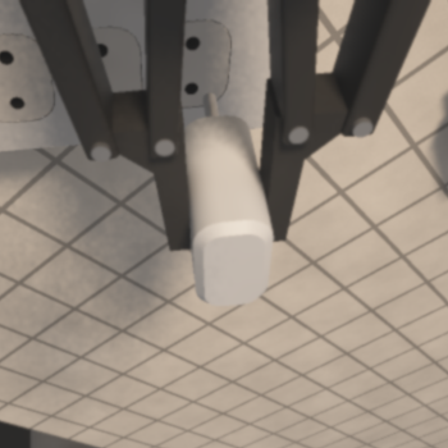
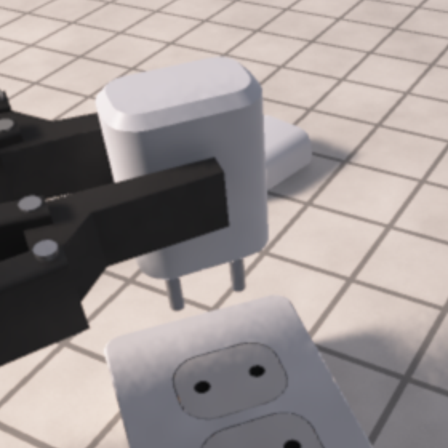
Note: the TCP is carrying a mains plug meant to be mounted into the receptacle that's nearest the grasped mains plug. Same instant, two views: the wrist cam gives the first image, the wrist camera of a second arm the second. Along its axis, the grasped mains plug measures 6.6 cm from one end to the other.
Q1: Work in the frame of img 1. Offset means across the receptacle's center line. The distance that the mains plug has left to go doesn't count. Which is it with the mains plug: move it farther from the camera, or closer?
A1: Move it farther from the camera, 2.6 mm.

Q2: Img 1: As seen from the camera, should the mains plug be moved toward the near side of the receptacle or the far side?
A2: far

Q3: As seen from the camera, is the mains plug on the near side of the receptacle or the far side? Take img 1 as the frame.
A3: near

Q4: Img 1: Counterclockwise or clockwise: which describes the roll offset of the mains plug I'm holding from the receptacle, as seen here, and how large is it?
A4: Counterclockwise, 4°.

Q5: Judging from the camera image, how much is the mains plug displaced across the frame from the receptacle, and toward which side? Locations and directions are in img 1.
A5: 0.8 mm toward the right

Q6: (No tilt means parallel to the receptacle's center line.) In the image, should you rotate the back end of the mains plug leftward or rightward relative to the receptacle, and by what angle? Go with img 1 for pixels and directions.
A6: Rightward, 4°
